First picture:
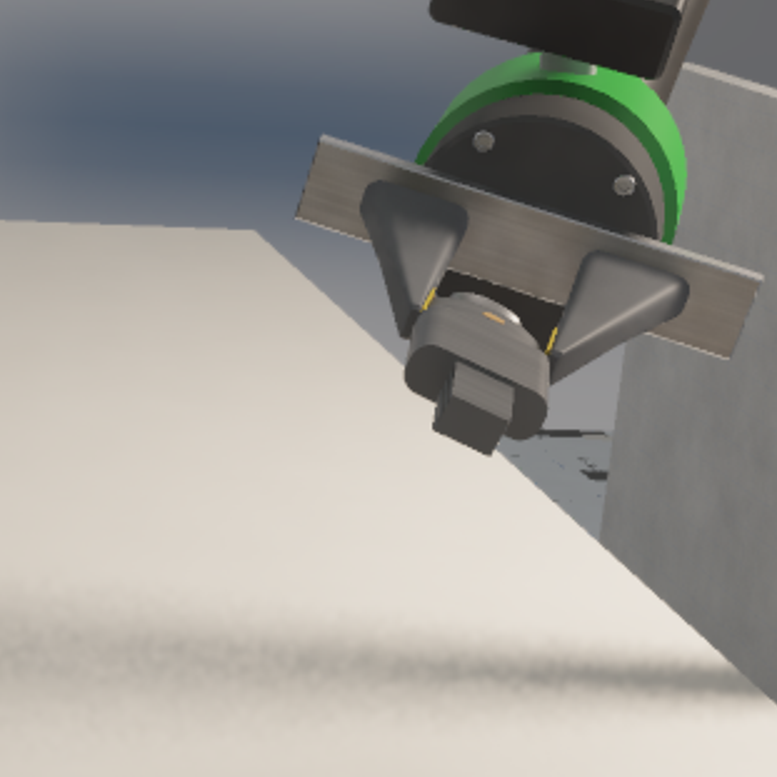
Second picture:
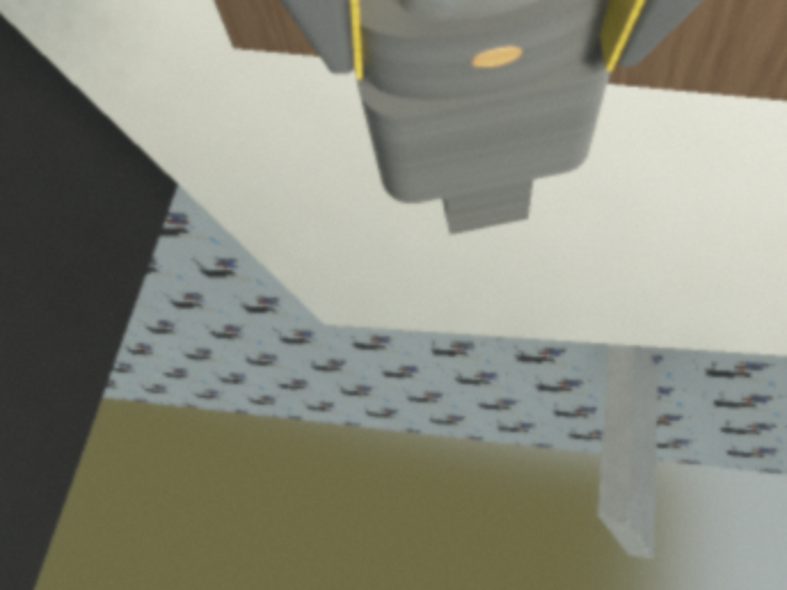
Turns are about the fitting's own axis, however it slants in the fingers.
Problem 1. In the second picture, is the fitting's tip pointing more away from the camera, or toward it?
Away
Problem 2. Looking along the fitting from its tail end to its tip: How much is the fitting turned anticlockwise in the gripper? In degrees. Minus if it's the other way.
+9
